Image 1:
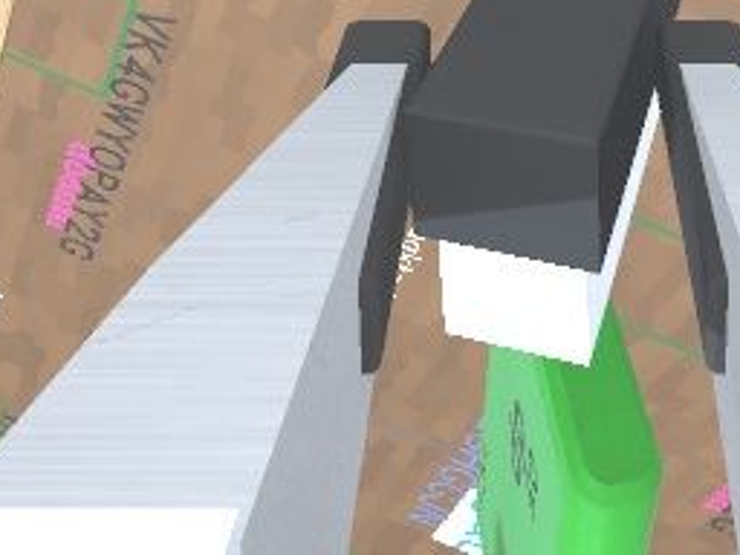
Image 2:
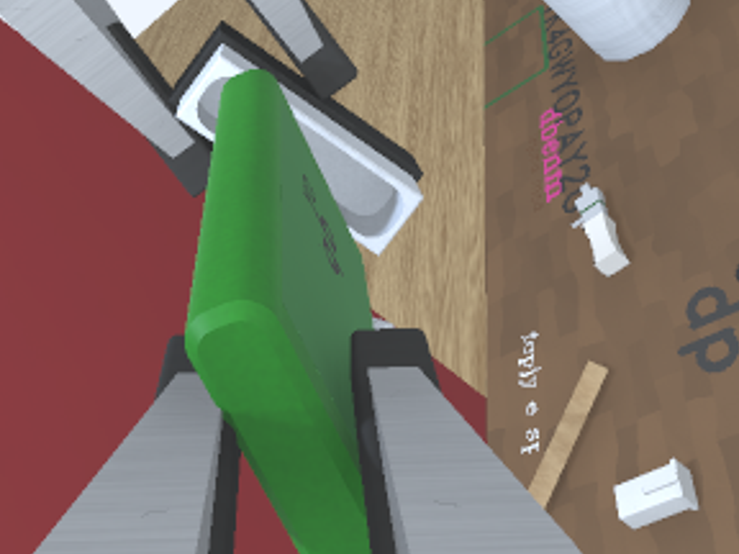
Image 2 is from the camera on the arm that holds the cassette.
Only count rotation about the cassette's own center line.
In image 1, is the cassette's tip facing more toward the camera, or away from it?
toward

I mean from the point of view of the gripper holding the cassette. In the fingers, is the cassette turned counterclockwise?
yes

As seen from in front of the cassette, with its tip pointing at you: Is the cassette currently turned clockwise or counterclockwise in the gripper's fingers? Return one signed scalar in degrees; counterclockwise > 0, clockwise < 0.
-22.8
